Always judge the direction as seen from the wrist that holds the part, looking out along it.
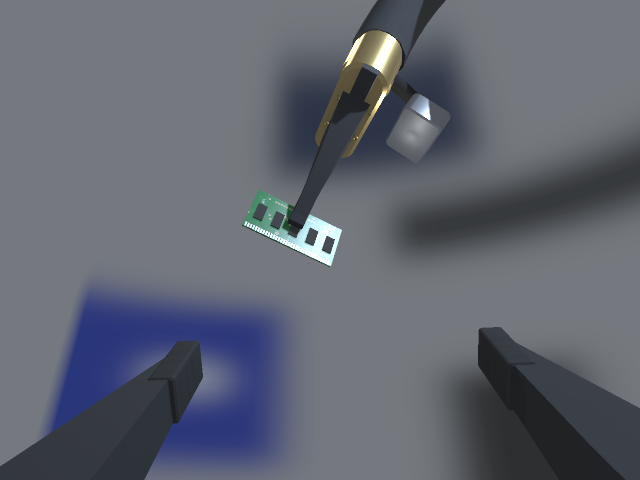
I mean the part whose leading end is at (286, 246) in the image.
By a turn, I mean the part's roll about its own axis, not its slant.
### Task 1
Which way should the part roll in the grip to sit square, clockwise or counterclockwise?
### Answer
clockwise
